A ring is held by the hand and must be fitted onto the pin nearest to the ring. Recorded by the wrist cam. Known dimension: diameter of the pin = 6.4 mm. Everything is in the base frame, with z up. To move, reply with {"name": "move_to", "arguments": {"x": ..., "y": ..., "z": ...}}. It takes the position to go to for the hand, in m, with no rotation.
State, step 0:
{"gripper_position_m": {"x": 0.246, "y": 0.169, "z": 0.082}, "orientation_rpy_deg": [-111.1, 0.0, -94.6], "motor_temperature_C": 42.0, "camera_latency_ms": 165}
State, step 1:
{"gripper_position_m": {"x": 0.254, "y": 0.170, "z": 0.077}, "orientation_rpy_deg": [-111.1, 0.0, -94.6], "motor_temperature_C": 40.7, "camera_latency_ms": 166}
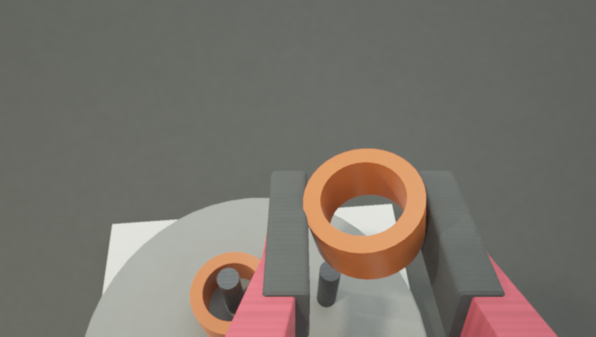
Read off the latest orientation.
[-111.1, 0.0, -94.6]
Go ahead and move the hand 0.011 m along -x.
{"name": "move_to", "arguments": {"x": 0.243, "y": 0.170, "z": 0.077}}
